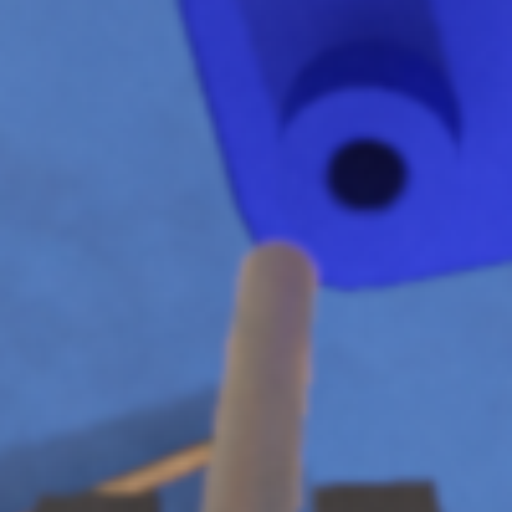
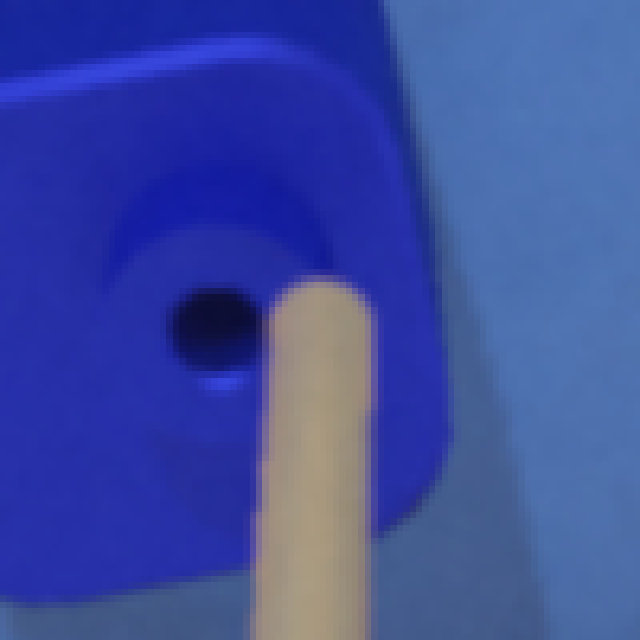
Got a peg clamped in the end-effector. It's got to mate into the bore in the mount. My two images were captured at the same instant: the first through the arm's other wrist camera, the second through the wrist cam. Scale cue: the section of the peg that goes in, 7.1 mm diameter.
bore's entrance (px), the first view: (366, 177)
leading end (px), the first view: (278, 275)
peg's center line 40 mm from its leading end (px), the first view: (256, 458)
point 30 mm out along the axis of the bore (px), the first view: (352, 320)
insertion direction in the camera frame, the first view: [0.04, -0.42, 0.90]
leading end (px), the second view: (321, 323)
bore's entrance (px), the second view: (217, 335)
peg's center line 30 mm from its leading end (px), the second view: (313, 547)
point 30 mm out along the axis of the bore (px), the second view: (208, 519)
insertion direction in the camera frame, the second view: [-0.04, -0.42, 0.90]
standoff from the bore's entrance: 10 mm
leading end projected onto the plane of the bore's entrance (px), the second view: (320, 269)
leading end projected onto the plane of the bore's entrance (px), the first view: (285, 230)

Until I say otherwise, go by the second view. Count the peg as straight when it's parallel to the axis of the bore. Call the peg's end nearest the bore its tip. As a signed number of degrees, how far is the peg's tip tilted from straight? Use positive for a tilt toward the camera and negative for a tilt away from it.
+5°

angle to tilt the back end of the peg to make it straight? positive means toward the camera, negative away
+5°

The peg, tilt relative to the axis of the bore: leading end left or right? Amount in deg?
right, 2 degrees

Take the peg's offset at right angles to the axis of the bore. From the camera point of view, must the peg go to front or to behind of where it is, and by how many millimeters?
To behind, 6 mm

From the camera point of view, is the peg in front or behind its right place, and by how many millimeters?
In front, 6 mm

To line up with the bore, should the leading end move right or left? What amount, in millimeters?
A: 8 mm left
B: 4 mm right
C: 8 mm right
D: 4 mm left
A

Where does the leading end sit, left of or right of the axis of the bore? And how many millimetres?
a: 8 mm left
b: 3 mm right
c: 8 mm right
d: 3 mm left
c

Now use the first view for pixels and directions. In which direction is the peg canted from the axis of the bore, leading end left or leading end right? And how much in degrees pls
left, 1 degree

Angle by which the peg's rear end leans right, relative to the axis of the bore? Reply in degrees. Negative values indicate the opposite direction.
1
